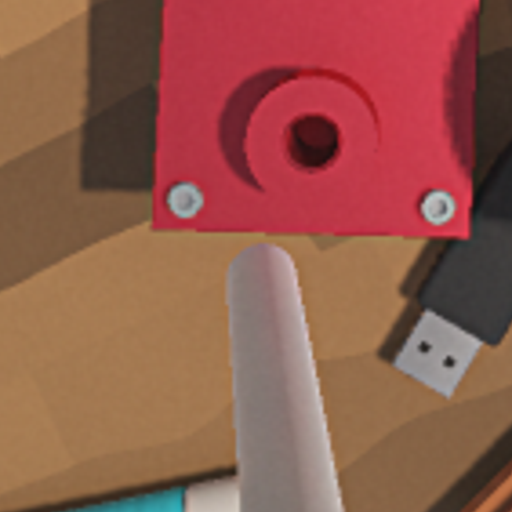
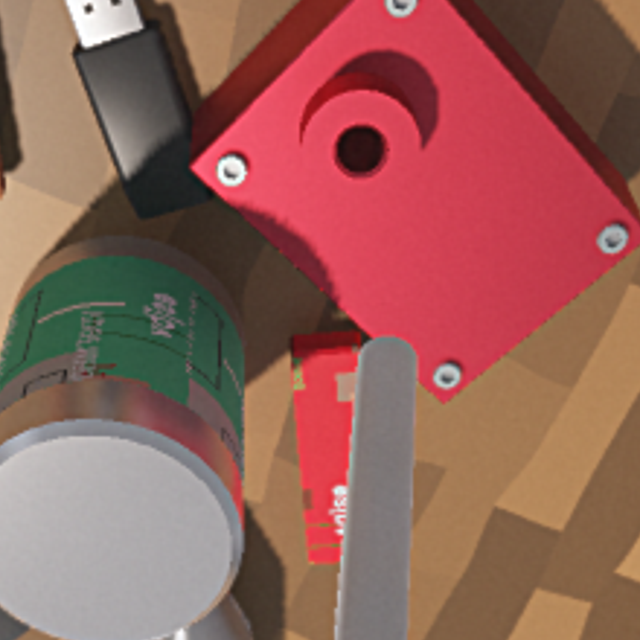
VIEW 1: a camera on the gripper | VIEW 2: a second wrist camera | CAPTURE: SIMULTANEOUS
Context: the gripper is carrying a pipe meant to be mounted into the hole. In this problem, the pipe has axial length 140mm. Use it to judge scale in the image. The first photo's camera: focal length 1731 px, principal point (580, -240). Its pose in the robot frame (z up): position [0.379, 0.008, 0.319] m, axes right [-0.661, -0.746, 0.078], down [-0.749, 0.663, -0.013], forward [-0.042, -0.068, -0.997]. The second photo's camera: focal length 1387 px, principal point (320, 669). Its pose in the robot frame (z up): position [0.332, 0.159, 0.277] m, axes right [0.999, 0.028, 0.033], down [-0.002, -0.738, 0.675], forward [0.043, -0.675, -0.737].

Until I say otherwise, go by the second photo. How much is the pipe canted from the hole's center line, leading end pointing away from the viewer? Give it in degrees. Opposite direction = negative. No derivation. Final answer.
-4.6
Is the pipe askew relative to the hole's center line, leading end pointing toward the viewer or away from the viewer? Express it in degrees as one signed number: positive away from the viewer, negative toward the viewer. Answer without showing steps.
-4.6
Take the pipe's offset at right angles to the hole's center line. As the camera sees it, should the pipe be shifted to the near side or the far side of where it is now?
the far side
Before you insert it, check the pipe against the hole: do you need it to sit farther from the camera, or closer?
Farther
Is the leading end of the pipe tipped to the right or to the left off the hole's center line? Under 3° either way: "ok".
right
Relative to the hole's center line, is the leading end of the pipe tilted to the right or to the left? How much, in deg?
right, 6.6°
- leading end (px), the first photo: (261, 278)
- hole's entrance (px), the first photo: (311, 142)
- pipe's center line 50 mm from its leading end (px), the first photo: (281, 435)
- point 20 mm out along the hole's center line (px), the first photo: (301, 170)
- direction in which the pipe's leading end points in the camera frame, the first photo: [-0.22, 0.01, 0.98]
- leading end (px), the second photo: (387, 361)
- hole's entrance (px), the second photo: (360, 151)
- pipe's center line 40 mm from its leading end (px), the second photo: (375, 564)
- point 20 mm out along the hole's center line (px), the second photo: (367, 200)
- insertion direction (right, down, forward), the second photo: [-0.03, -0.68, 0.74]
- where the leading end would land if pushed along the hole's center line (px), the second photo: (358, 146)
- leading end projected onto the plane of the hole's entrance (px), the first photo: (309, 148)
